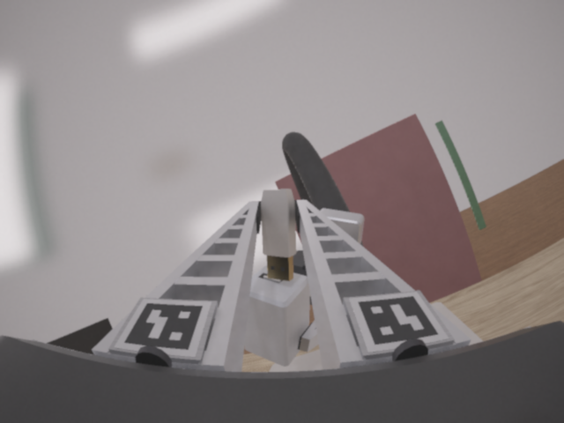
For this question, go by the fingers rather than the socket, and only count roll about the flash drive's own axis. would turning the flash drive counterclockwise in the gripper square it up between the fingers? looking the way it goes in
yes
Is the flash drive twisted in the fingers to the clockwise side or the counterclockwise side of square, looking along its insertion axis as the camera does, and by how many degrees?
the clockwise side, 29 degrees
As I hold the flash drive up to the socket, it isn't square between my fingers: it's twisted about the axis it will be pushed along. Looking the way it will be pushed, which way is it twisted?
Clockwise
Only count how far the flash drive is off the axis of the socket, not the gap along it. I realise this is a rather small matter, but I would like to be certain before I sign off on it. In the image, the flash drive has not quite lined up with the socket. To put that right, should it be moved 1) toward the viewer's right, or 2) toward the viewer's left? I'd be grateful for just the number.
2
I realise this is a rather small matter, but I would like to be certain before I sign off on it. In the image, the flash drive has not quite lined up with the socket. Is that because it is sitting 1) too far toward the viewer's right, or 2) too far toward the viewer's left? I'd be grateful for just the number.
1
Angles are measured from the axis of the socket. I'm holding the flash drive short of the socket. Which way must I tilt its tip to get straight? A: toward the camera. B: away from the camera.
B
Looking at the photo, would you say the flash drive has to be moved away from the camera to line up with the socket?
Yes
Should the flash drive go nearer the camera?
No
